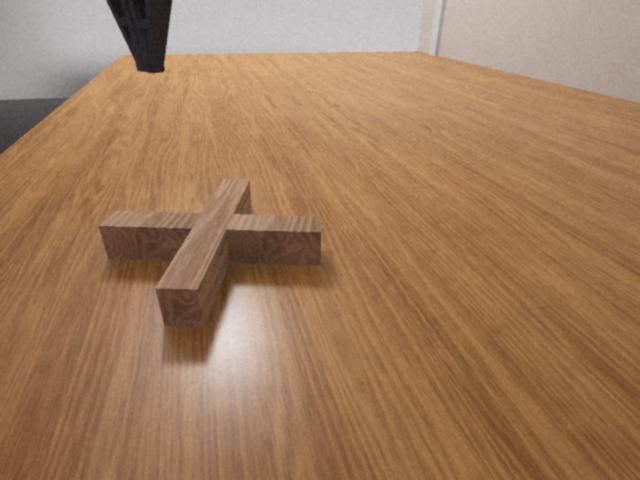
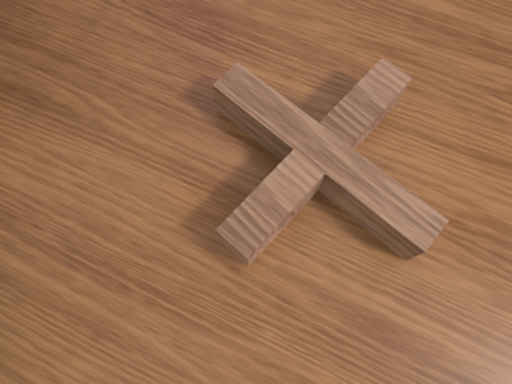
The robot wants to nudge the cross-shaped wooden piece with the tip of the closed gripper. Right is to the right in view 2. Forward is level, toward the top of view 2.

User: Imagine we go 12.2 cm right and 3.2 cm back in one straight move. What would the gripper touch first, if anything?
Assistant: Nothing
